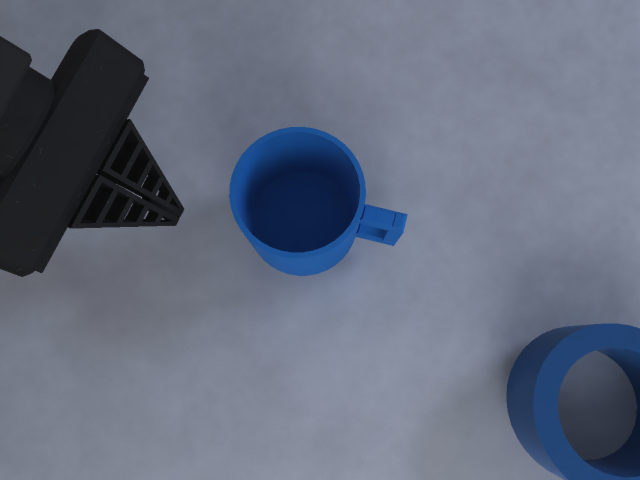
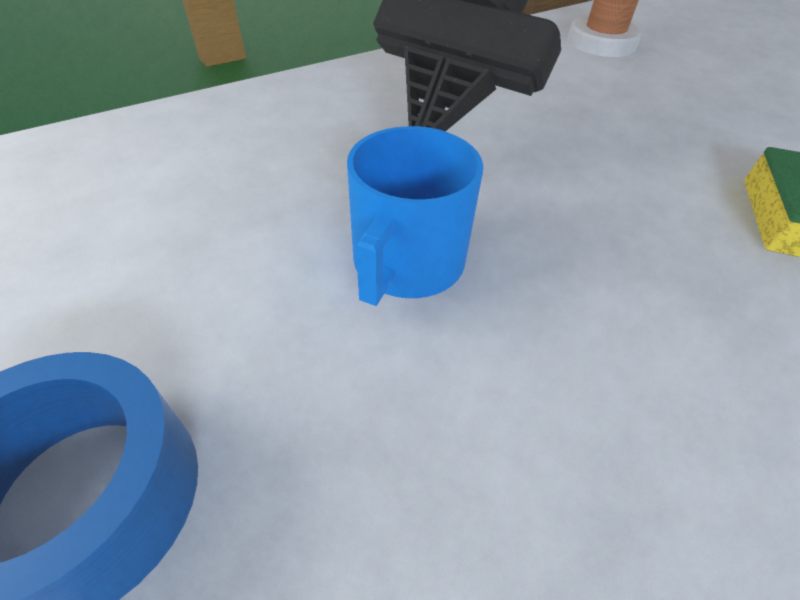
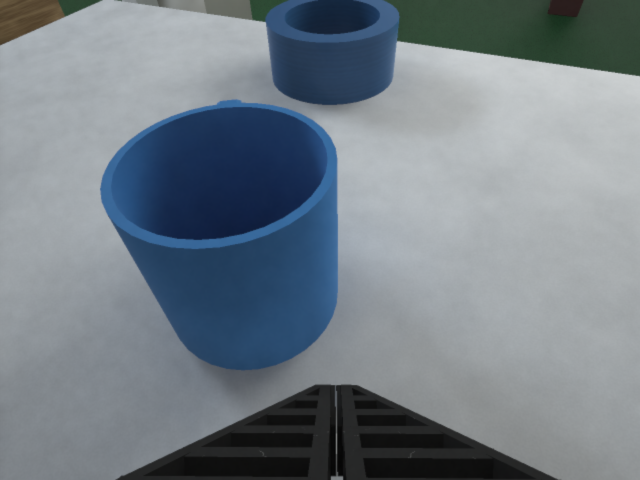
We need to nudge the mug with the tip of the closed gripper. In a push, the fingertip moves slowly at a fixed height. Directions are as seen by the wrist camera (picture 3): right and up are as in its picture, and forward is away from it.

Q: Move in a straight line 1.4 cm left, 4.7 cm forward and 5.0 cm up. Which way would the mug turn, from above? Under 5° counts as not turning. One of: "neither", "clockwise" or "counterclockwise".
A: counterclockwise
